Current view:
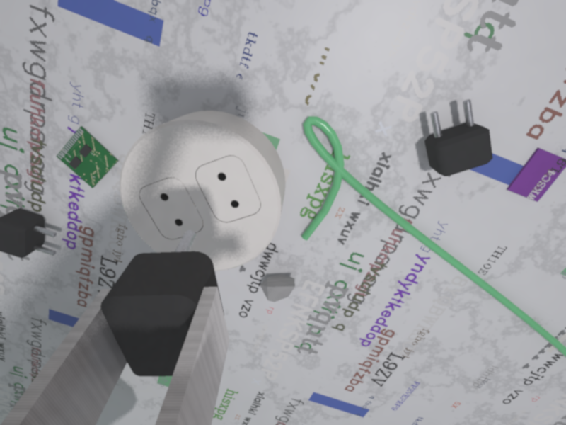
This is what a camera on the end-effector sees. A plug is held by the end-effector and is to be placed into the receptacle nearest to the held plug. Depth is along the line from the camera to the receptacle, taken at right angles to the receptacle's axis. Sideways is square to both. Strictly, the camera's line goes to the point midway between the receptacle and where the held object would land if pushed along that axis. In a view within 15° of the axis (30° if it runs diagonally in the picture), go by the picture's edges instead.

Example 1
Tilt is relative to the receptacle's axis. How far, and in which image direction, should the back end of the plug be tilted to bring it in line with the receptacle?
5° to the left
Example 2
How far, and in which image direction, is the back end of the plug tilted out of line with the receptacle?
5° to the right
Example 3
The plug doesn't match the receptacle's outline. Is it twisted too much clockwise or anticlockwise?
clockwise
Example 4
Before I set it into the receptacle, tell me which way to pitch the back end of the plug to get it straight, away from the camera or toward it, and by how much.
Toward the camera by 2°
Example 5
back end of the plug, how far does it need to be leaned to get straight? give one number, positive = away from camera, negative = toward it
-2°
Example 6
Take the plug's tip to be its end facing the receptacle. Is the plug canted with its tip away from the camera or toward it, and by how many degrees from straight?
Tip toward the camera, 2°
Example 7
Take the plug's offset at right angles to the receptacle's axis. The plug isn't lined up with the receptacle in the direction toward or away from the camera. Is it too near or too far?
Too near
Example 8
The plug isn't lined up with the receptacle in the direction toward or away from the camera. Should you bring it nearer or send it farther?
Farther
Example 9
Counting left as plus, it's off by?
-2.9 mm
